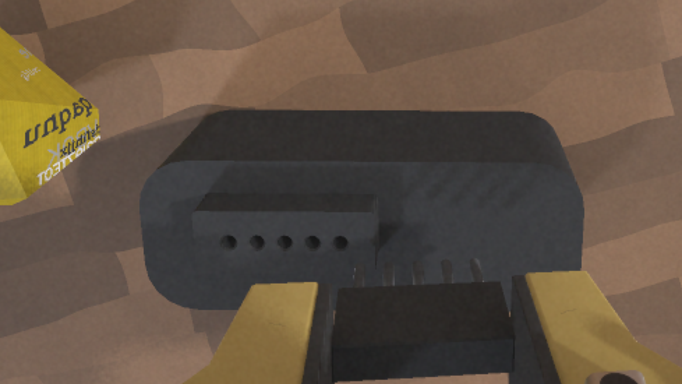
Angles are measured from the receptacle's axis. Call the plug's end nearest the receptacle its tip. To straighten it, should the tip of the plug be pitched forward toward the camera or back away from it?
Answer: The tip should be pitched forward toward the camera.
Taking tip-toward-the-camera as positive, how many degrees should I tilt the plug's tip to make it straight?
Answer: 2 degrees
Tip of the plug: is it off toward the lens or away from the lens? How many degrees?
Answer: Away from the lens, 2°
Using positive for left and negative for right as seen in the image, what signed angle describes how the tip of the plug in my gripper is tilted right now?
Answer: 5°
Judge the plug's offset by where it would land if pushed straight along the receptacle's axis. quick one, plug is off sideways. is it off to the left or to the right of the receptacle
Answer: to the right
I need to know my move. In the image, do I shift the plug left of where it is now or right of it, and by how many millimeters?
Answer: Left of it, 24.3 mm
